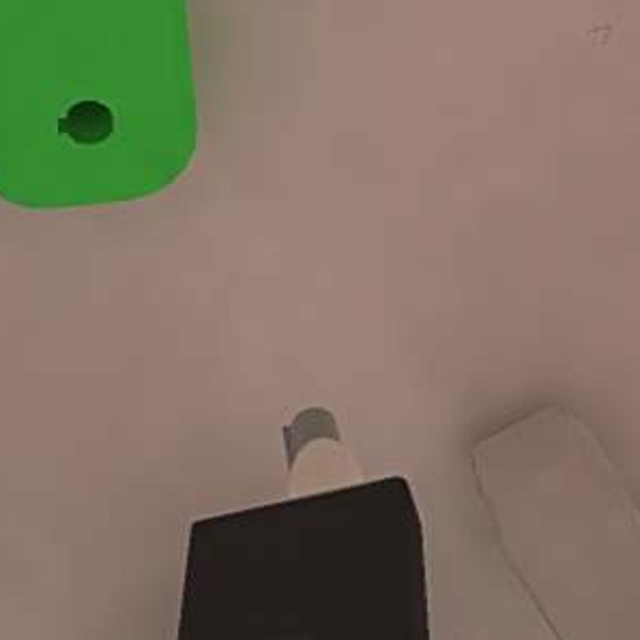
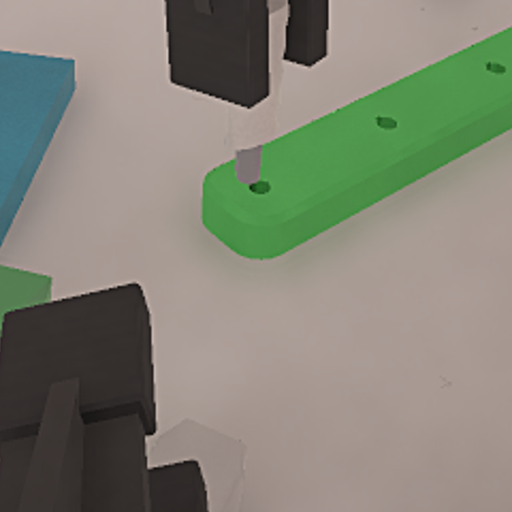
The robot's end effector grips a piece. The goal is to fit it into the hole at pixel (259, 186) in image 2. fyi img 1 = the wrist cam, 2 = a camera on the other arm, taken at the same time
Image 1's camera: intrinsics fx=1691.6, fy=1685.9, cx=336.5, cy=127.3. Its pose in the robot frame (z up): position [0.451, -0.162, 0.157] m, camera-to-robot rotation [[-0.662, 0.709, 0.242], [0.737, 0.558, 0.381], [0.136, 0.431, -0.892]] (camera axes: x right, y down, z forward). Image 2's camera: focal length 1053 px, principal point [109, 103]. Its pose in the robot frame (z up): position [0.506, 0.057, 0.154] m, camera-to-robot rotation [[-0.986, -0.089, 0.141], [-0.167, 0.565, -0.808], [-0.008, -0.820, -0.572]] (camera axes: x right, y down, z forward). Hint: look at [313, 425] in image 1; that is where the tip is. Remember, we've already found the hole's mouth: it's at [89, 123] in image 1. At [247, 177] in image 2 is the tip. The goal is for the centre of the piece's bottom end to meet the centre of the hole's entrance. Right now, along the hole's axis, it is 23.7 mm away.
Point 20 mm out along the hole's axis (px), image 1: [90, 225]
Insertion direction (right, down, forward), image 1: [-0.14, -0.43, 0.89]
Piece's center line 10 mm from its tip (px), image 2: [251, 132]
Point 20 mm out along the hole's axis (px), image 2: [266, 109]
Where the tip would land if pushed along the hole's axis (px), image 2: [239, 273]
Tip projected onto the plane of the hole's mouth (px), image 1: [284, 288]

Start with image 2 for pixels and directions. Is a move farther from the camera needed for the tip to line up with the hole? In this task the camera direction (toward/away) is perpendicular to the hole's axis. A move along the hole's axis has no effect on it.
Yes

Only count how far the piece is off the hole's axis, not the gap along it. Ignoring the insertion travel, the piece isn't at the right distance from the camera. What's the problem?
It's too close to the camera.
